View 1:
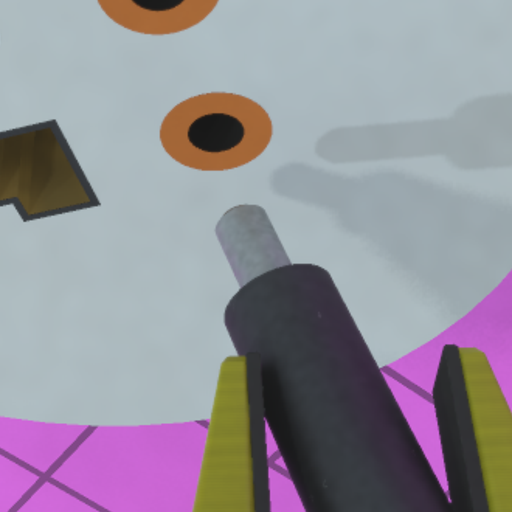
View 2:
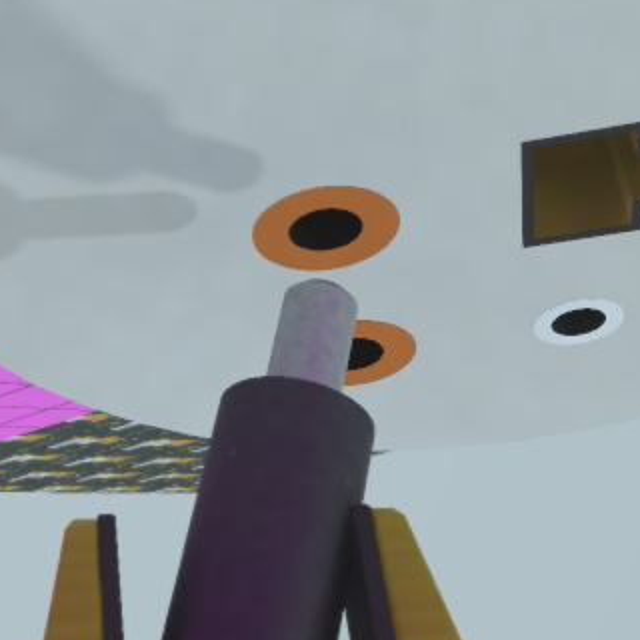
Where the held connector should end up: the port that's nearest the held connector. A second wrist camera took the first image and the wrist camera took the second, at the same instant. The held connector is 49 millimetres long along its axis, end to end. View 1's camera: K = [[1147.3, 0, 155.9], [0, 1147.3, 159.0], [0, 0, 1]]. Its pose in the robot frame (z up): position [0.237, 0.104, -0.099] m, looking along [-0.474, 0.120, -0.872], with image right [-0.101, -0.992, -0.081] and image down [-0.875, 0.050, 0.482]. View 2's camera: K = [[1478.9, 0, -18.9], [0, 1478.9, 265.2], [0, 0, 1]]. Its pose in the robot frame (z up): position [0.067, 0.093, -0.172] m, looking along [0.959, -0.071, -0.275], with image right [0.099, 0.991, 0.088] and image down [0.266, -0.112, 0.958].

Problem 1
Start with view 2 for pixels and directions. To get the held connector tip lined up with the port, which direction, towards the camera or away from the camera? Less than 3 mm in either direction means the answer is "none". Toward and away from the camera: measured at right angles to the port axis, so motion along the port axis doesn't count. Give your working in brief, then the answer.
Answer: View 2: tip at (322, 294), port at (325, 229)
View 1: tip at (238, 217), port at (216, 132)
Let g be the gap along the axis, d the offset away from view 2's camera, and s the offset to the right in view 2
s ≈ -0.9 mm
In view 2 it looks 4.8 mm out along the axis: 0.82 g + 0.57 d = 4.8
In view 1 it looks 8.7 mm out along the axis: 0.72 g - 0.68 d + 0.12 s = 8.7
Solving: g = 8.6 mm, d = -3.9 mm
Answer: Away

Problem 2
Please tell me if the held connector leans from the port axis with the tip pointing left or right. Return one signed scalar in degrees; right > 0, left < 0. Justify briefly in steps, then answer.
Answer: Tip at (322, 294)
20 mm back along its center line: (272, 531)
If it were straight, that would be at (358, 542)
The difference has a component of 83.5 px left
At about 15.06 px/mm, that's 83.5 / 15.06 = 5.5 mm
Its back end leans asin(5.5 / 20) = 16° that way, so its tip points right
Answer: +16
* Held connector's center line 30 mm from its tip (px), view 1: (362, 478)
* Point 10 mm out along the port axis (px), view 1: (221, 206)
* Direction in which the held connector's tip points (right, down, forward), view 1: [-0.30, -0.69, 0.66]
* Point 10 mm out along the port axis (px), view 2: (341, 335)
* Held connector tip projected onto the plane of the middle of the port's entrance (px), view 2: (309, 203)
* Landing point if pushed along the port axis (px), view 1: (232, 155)
